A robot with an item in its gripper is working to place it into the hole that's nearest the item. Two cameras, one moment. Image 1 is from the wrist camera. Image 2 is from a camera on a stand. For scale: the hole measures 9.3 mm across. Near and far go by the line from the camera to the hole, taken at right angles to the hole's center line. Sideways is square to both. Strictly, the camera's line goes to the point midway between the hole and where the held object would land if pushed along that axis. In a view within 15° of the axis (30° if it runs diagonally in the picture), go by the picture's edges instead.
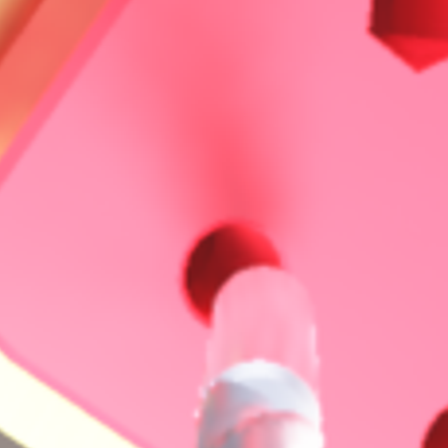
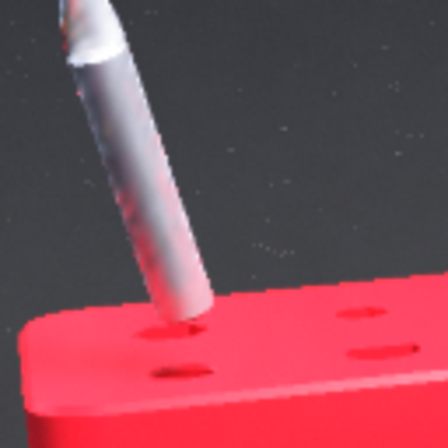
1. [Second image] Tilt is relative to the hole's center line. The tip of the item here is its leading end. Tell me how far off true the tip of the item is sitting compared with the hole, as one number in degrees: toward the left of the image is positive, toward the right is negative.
-13°

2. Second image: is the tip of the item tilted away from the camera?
yes

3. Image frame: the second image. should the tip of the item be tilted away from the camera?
no

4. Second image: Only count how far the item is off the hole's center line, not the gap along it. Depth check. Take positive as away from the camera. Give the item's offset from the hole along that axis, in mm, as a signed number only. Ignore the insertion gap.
-1.6

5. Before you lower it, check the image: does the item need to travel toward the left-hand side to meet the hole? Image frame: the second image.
Yes

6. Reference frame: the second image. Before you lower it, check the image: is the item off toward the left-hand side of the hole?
No
